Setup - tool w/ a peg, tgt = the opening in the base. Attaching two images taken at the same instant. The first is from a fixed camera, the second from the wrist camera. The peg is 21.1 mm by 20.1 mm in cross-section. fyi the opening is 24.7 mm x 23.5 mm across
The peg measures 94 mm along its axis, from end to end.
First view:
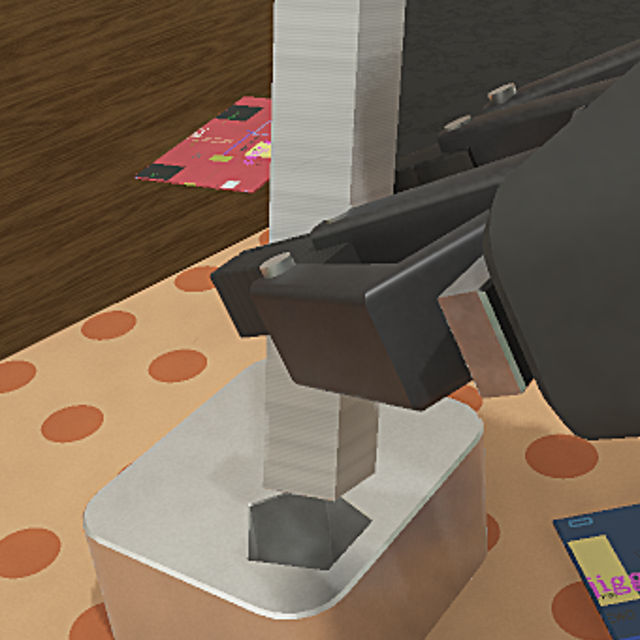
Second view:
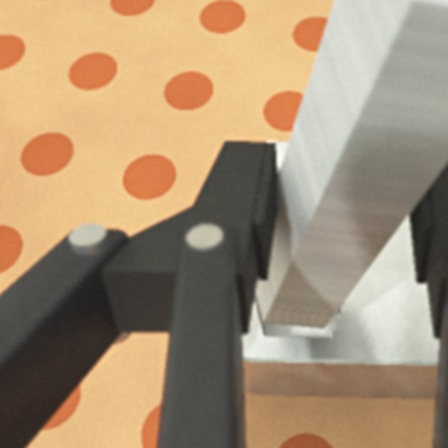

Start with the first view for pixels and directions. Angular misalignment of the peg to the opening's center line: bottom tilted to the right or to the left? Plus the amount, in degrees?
9.2 deg left
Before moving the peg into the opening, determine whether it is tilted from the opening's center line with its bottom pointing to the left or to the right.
Left
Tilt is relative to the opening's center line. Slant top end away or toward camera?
toward
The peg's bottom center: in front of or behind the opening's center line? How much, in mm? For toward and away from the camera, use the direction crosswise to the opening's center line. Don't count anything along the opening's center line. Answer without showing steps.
2.7 mm in front
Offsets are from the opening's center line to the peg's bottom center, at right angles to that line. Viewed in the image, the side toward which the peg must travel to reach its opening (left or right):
Left
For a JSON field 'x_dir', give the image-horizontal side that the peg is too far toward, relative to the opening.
right
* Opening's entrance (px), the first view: [303, 525]
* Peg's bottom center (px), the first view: [313, 473]
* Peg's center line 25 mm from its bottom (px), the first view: [319, 344]
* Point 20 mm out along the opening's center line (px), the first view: [291, 441]
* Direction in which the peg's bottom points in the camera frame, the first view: [-0.03, 0.93, 0.37]
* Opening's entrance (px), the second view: [299, 292]
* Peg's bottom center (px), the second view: [295, 286]
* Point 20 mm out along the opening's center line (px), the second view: [295, 258]
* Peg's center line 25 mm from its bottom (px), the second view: [320, 238]
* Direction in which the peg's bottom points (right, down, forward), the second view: [-0.23, 0.46, 0.86]
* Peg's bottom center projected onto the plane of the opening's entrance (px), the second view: [298, 309]
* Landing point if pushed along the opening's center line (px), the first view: [321, 532]
